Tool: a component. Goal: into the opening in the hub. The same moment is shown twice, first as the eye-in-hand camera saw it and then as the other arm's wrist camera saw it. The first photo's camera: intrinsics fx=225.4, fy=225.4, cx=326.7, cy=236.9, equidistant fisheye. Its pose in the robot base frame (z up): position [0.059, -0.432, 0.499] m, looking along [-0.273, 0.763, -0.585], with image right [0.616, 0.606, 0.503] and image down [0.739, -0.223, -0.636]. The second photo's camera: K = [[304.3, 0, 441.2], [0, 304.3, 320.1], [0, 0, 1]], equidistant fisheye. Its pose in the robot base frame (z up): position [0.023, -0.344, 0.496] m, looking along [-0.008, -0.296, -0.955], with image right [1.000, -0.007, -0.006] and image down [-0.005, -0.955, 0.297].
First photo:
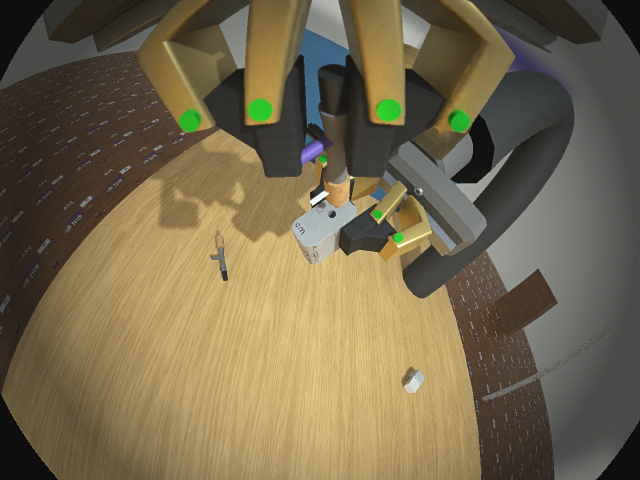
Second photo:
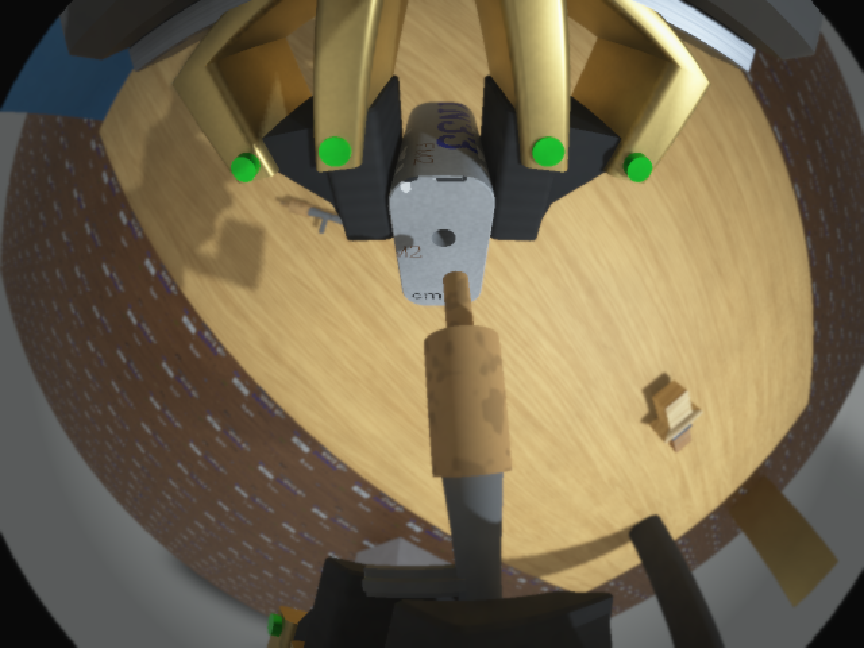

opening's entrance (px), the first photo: [331, 214]
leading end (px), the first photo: [337, 204]
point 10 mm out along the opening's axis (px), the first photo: [332, 204]
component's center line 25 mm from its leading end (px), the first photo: [336, 176]
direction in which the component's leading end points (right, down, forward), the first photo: [0.05, 0.24, 0.97]
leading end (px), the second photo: [455, 278]
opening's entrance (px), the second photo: [443, 238]
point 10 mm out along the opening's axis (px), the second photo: [444, 284]
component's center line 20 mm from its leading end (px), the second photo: [468, 423]
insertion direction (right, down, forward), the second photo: [0.00, -0.85, 0.53]
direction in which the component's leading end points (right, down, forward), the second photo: [-0.06, -0.89, 0.45]
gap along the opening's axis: 10 mm
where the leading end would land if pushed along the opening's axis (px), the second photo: [453, 230]
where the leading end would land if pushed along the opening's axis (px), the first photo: [337, 214]
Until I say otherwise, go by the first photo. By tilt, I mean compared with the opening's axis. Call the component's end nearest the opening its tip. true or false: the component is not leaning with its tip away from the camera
false
